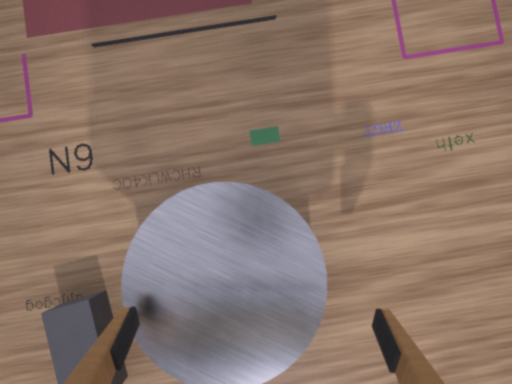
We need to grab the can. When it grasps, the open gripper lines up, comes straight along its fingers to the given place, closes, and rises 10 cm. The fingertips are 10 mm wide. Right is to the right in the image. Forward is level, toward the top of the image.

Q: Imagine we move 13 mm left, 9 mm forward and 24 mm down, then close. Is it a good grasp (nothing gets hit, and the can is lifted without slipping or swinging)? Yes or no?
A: Yes

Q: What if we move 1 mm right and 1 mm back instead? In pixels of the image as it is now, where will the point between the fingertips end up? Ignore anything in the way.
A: [259, 317]

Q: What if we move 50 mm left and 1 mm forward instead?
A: [127, 311]

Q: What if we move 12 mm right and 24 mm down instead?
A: [281, 298]
